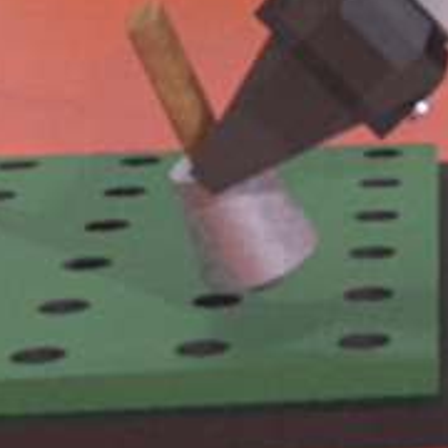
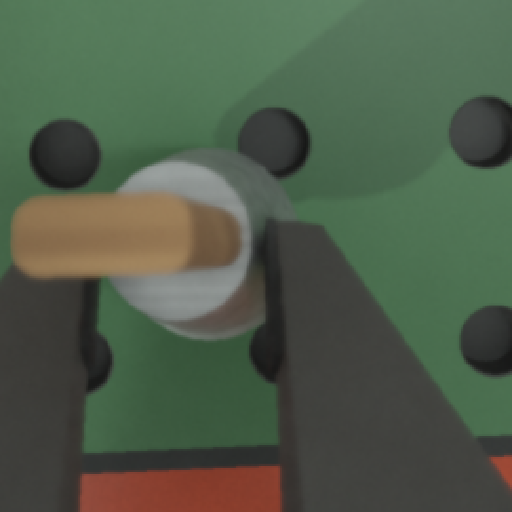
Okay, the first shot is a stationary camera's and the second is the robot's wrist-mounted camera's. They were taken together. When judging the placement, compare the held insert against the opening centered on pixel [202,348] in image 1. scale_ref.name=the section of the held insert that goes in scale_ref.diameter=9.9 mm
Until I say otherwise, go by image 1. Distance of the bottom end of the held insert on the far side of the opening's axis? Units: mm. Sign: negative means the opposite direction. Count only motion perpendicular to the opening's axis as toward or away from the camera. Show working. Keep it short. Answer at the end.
Image 1: tip at (269, 278), opening at (202, 348)
Image 2: tip at (212, 241), opening at (65, 155)
Let g be the gap along the axis, d the offset away from image 1's camera, and s the offset to the right in image 1
s ≈ 14.6 mm
In image 1 it looks 13.0 mm out along the axis: 0.95 g + 0.31 d - 0.01 s = 13.0
In image 2 it looks -1.4 mm out along the axis: 0.23 g - 0.67 d + 0.7 s = -1.4
Solving: g = 7.4 mm, d = 19.9 mm
Answer: 19.9

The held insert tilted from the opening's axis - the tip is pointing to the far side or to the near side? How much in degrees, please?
Far side, 8°

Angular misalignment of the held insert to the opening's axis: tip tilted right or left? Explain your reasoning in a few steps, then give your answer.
Tip at (269, 278)
50 mm back along its center line: (165, 60)
If it were straight, that would be at (244, 35)
The difference has a component of 82.1 px left
At about 5.28 px/mm, that's 82.1 / 5.28 = 15.5 mm
Its tail end leans asin(15.5 / 50) = 18° that way, so its tip points right
Answer: Right

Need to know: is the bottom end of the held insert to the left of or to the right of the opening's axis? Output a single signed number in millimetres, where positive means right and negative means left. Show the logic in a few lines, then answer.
Tip at (269, 278), opening at (202, 348)
Gap along the axis ≈ 7.2 mm
Pushed straight in, it lands at (272, 312)
Its miss has a component of 73.7 px right
Scale that way ≈ 5.06 px/mm
Offset = 73.7 / 5.06 = 14.6 mm
Answer: 14.6
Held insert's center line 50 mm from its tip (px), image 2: (128, 236)
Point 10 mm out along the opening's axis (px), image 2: (55, 169)
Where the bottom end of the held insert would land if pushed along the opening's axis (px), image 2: (211, 227)

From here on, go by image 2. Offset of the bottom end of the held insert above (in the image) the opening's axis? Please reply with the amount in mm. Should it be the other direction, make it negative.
-10.9

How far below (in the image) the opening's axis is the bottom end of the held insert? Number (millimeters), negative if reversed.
10.9

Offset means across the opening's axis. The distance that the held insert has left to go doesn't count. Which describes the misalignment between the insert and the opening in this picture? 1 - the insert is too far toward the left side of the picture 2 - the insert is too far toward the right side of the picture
2

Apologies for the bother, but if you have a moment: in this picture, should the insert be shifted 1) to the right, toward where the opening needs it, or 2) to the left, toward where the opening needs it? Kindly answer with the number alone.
2

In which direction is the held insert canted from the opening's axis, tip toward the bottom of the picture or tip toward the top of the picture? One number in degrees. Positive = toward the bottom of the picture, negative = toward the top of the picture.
16
